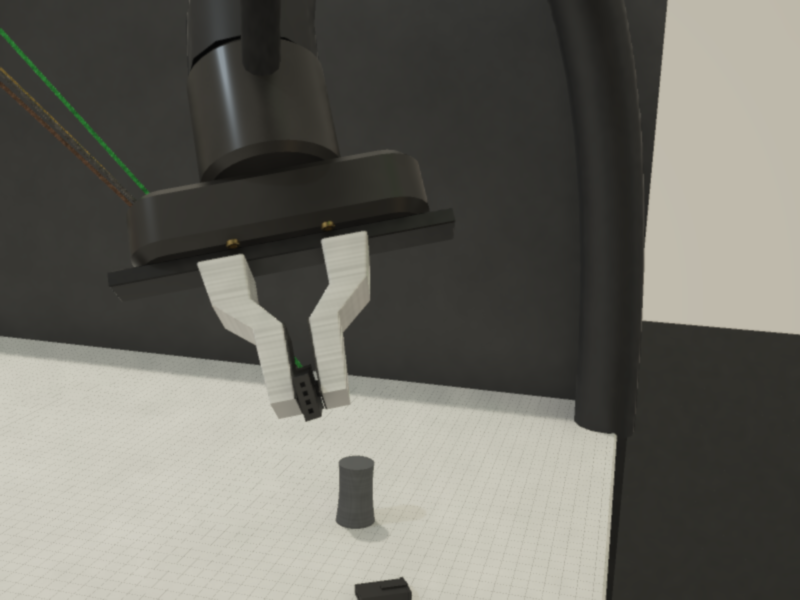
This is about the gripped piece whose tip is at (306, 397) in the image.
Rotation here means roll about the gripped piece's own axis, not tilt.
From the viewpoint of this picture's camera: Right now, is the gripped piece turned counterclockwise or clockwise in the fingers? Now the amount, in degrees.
Counterclockwise, 6.1°
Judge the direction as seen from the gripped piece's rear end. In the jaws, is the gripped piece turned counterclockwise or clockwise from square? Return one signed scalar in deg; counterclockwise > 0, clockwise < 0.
-6.1
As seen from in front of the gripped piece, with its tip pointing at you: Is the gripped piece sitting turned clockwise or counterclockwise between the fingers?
Counterclockwise
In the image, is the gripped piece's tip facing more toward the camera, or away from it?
Toward
